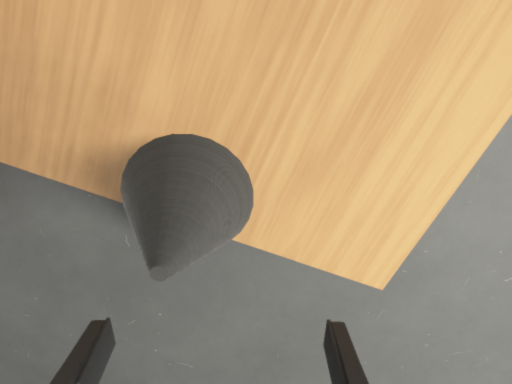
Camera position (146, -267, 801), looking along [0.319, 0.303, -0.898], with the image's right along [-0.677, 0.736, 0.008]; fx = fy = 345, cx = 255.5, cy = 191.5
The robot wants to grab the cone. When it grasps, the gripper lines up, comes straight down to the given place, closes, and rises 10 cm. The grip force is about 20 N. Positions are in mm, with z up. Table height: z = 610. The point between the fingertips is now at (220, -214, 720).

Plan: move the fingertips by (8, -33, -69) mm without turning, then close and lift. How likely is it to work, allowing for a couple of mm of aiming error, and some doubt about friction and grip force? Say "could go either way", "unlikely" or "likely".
unlikely

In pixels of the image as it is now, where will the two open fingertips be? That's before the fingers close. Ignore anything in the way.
(97, 193) and (240, 194)
